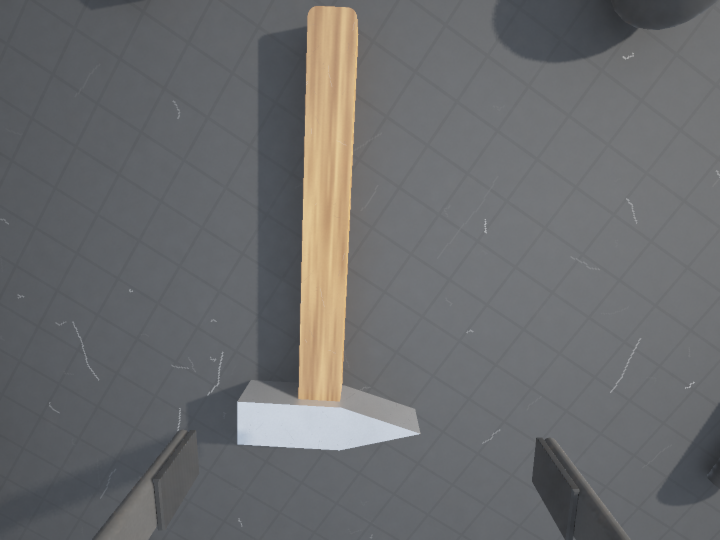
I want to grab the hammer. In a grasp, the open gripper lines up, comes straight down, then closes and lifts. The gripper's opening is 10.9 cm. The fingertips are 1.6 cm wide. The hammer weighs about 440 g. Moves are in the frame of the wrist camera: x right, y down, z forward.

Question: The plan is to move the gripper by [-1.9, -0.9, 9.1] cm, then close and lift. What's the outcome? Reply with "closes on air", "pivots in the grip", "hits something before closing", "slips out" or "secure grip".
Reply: secure grip
